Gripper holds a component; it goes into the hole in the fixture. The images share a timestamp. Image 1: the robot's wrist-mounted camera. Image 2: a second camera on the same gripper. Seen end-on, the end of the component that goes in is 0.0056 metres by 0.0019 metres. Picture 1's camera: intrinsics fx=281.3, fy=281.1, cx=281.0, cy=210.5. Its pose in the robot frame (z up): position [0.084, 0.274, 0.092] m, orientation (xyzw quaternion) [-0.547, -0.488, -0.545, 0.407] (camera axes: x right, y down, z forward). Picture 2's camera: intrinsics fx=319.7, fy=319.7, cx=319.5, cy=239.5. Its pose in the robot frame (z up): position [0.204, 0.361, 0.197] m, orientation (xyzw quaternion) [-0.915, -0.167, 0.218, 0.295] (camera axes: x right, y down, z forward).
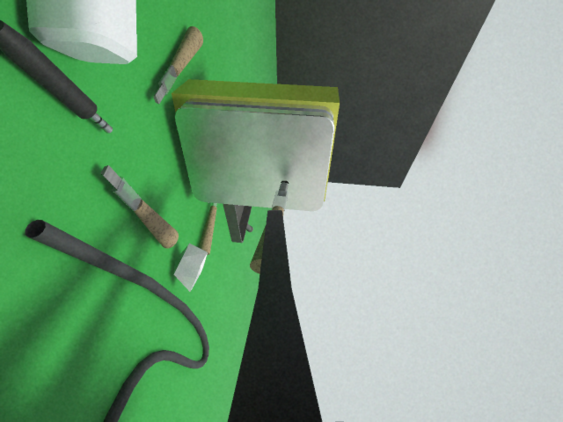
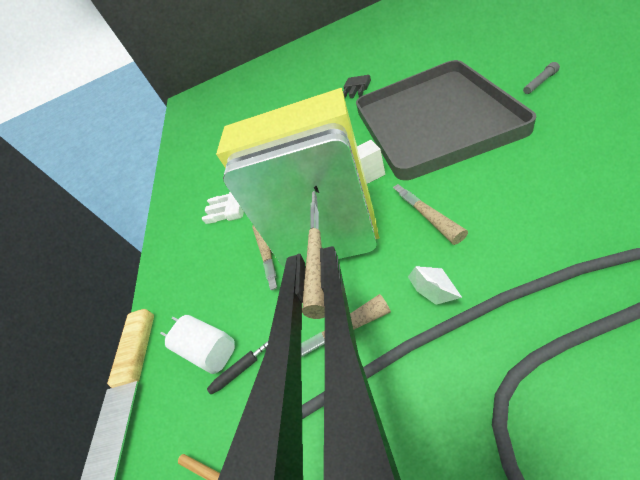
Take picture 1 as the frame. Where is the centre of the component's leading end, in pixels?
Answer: (284,183)
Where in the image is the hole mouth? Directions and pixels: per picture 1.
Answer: (284,182)
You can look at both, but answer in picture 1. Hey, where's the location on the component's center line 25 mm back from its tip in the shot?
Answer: (279,205)
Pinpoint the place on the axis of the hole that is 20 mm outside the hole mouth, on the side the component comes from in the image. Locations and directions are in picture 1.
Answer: (281,199)
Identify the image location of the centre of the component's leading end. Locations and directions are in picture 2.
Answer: (314,194)
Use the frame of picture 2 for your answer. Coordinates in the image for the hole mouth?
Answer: (316,189)
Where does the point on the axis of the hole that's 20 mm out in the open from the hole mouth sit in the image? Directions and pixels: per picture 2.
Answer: (317,213)
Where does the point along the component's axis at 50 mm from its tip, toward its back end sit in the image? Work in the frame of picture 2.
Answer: (314,265)
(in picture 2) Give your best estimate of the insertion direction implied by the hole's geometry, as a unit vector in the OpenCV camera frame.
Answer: [-0.04, -0.76, 0.65]
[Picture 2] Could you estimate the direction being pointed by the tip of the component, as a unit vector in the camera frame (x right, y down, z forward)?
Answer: [-0.02, -0.78, 0.62]
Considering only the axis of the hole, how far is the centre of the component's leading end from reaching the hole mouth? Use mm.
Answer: 3.9 mm
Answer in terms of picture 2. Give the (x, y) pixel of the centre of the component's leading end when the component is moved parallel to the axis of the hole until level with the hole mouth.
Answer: (314,189)
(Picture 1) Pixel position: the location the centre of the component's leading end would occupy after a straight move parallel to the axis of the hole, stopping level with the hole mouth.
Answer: (285,180)
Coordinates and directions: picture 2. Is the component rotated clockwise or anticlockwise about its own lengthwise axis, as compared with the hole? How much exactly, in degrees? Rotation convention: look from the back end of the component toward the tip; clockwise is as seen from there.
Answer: Hard to tell from this view: probably between 20.0 degrees clockwise and 10.0 degrees anticlockwise. I'd look again from closer, or from another side.
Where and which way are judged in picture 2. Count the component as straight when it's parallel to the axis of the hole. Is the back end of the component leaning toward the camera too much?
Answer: No
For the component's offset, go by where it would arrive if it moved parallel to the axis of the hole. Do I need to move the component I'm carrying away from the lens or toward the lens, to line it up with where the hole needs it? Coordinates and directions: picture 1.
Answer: I need to move it away from the lens.
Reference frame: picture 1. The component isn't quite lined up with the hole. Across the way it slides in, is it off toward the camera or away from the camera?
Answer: toward
